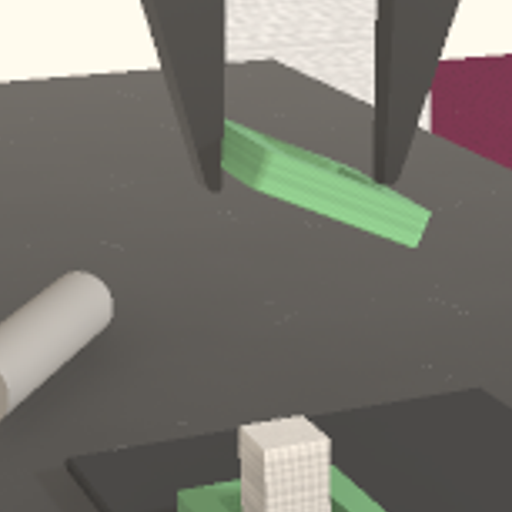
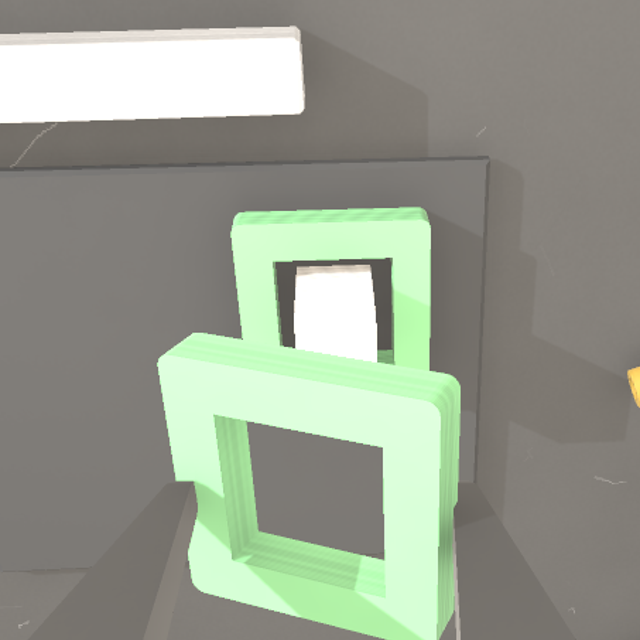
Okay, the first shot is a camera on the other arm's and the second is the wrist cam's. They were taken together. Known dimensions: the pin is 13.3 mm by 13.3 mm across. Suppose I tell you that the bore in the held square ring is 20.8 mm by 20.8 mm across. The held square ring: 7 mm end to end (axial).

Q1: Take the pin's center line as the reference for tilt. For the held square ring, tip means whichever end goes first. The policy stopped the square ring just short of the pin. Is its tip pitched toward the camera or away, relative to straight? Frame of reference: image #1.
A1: Its tip is pitched toward the camera.

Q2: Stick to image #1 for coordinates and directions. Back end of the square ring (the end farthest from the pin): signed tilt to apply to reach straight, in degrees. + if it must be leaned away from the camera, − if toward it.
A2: -9°

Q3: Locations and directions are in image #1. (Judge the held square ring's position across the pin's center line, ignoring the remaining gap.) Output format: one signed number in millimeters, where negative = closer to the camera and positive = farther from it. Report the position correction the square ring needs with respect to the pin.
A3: 6

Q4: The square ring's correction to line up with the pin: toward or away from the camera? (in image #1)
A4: Away

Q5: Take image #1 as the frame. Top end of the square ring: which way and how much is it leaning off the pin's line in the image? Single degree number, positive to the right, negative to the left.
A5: 24°

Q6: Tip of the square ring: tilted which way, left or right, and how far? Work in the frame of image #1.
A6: 24° to the left

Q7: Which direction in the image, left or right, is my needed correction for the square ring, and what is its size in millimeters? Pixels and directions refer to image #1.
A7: Left, 4 mm

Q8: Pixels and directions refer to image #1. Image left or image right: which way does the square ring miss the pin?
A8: Image right

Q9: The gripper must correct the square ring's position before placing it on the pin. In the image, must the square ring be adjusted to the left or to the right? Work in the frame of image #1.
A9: To the left
